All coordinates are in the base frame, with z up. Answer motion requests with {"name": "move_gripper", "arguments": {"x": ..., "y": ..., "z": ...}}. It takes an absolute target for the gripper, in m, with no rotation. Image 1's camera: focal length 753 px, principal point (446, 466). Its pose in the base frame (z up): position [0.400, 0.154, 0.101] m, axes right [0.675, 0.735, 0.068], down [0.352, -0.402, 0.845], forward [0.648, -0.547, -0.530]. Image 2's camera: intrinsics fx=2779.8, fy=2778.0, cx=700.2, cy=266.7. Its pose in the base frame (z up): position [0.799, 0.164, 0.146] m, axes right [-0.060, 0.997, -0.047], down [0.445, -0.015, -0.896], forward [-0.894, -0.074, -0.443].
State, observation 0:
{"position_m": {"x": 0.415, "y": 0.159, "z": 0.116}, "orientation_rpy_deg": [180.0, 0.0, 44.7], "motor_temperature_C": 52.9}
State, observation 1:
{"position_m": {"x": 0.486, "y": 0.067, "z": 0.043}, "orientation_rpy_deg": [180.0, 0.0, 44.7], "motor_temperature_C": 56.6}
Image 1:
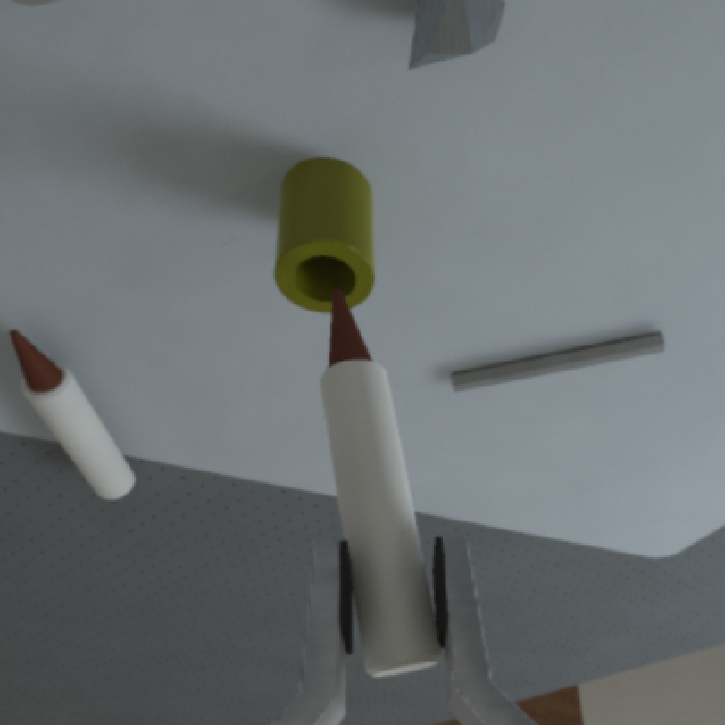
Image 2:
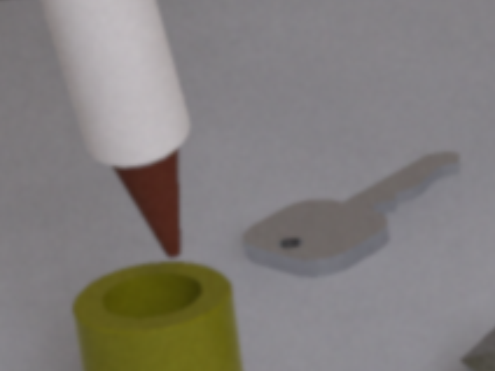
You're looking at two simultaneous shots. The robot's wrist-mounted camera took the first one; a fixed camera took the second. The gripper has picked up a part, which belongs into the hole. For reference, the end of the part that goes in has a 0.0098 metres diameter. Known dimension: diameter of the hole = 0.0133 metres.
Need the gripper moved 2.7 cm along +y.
{"name": "move_gripper", "arguments": {"x": 0.486, "y": 0.094, "z": 0.043}}
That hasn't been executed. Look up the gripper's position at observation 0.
{"x": 0.415, "y": 0.159, "z": 0.116}
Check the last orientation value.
[180.0, 0.0, 44.7]
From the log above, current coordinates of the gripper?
{"x": 0.486, "y": 0.067, "z": 0.043}
